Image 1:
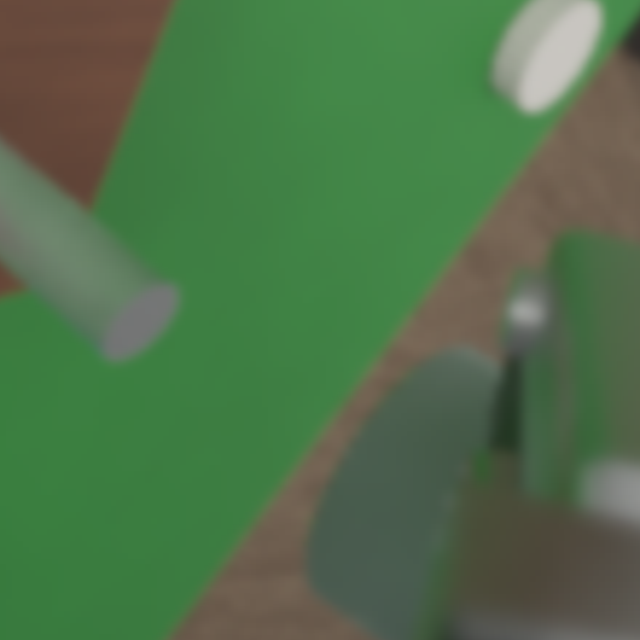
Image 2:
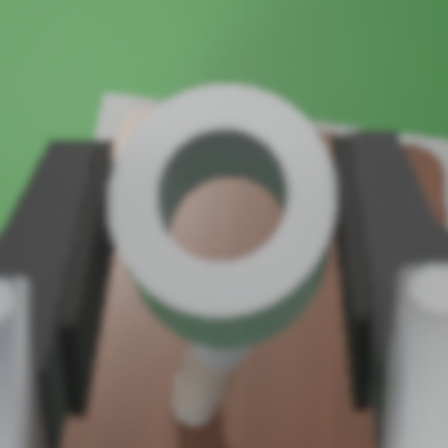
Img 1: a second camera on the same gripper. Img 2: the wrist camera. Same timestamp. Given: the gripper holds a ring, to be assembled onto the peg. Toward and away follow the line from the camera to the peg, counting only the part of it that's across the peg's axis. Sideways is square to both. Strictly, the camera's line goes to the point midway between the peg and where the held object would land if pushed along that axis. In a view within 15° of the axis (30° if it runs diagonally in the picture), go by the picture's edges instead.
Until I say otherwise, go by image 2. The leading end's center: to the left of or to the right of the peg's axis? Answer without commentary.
left
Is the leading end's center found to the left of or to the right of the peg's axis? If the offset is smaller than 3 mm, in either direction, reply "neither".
neither
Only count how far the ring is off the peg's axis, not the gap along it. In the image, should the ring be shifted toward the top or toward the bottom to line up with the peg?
Toward the bottom
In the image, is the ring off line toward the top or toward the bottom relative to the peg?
Toward the top
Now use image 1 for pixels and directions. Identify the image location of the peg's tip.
(141, 322)
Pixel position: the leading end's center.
(397, 467)
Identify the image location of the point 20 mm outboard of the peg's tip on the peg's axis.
(311, 470)
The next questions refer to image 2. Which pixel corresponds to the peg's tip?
(222, 334)
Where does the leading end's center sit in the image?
(228, 237)
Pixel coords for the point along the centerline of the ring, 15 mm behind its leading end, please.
(222, 192)
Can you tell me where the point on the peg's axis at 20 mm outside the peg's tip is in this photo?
(238, 294)
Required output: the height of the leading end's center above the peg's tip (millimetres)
24.7 mm
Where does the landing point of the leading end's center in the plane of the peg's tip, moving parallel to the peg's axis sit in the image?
(210, 294)
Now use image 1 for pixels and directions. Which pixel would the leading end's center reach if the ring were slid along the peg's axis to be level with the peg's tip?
(187, 290)
